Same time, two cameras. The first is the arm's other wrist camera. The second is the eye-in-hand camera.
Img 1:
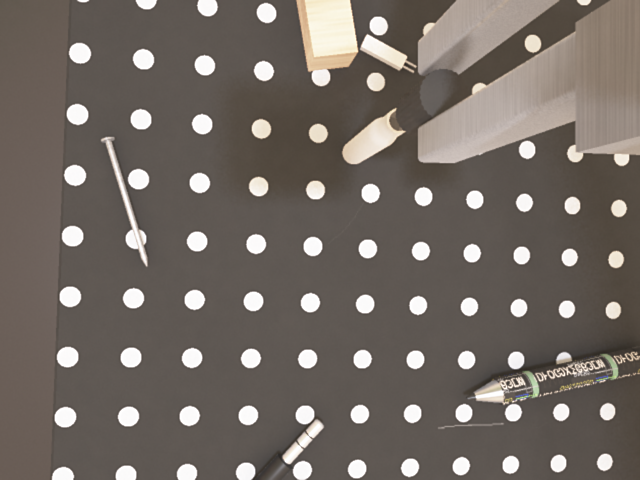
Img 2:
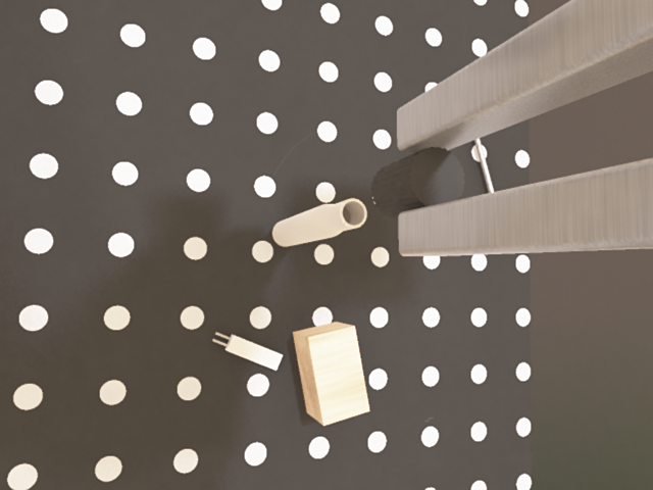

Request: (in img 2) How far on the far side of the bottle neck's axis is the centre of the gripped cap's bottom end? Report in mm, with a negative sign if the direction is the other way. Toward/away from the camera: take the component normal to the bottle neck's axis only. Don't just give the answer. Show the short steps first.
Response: Img 2: leading end at (395, 191), bottle neck at (353, 213)
Img 1: leading end at (417, 113), bottle neck at (399, 120)
Let g be the gap along the axis, d the offset away from img 2's camera, and s the offset downward in img 2
s ≈ -2.8 mm
In img 2 it looks 14.5 mm out along the axis: 0.43 g + 0.9 d + 0.02 s = 14.5
In img 1 it looks 6.7 mm out along the axis: 0.37 g - 0.88 d + 0.29 s = 6.7
Solving: g = 27.5 mm, d = 3.0 mm
Final answer: +3.0

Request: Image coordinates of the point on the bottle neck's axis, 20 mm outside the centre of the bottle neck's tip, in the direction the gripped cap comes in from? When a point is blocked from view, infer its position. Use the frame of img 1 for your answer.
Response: (415, 109)

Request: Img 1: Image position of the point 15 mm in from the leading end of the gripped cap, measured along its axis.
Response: (433, 102)

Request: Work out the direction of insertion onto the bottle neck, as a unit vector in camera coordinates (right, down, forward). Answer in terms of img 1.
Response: [-0.15, -0.02, 0.99]

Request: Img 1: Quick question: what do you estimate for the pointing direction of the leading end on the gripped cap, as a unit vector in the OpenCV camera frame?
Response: [-0.17, 0.00, 0.98]

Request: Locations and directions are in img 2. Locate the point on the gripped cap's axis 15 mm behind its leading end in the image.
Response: (420, 183)

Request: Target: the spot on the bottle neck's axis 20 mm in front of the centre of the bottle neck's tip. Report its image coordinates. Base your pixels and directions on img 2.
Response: (379, 205)

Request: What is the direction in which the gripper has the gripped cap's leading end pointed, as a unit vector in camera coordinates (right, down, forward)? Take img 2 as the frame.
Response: [-0.34, 0.04, 0.94]

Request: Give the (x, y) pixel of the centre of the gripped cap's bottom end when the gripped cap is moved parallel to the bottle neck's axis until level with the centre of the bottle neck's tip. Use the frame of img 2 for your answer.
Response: (358, 203)

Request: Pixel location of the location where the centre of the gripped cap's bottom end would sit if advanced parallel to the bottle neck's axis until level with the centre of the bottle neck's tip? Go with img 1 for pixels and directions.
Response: (394, 129)

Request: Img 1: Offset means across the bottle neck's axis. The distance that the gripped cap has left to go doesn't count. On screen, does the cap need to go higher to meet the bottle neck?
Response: Yes
